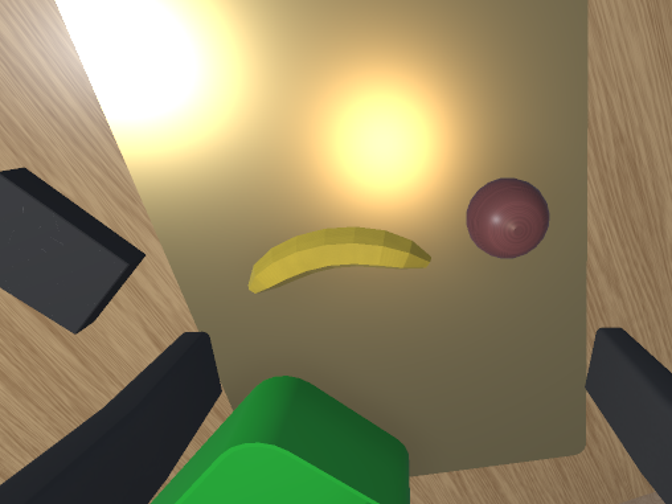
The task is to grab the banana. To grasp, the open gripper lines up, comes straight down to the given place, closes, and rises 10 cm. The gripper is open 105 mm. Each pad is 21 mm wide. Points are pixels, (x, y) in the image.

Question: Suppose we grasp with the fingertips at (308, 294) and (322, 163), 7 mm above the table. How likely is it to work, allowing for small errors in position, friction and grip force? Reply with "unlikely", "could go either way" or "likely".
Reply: likely
